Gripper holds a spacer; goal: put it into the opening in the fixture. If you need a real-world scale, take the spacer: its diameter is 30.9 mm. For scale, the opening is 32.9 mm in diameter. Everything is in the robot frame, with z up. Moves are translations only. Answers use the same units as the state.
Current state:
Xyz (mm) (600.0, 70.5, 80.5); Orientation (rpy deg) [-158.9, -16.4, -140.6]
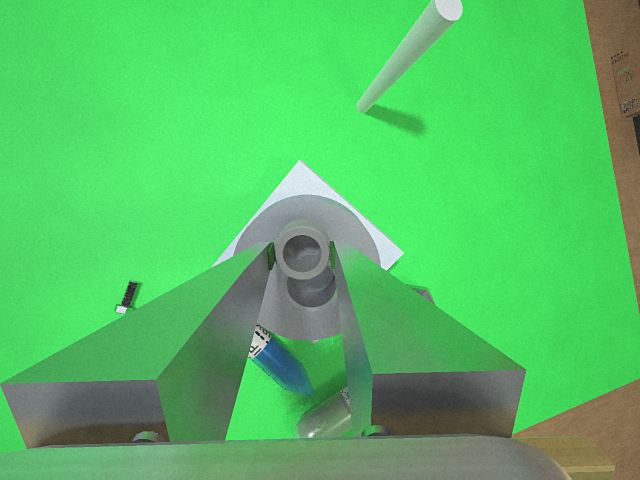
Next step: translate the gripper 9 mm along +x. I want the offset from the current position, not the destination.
(9.0, 0.0, 0.0)
